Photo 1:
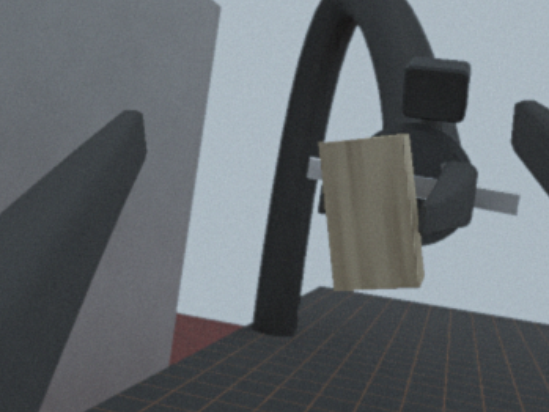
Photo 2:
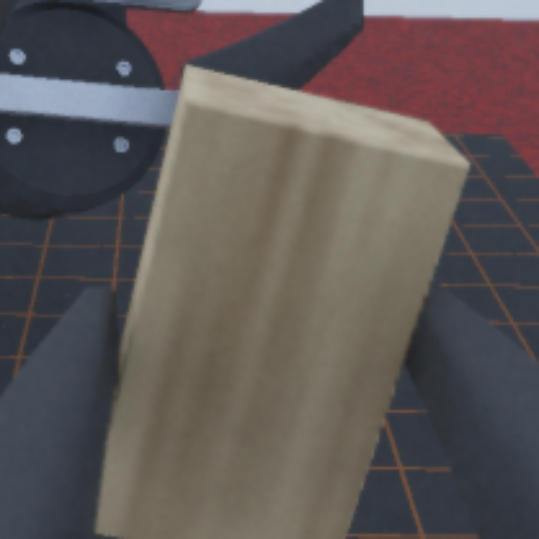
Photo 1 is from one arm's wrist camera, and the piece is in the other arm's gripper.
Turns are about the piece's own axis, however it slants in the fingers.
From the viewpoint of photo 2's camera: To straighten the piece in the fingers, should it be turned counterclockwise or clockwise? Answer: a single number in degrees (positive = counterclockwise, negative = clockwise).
15
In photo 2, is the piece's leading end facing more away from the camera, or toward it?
Away
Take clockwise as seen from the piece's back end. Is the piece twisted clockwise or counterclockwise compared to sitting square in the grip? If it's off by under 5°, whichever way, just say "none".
Clockwise
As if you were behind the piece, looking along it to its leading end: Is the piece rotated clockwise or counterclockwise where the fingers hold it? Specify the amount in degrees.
15° clockwise
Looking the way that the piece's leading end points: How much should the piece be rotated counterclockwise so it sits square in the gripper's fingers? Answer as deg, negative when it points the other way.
15
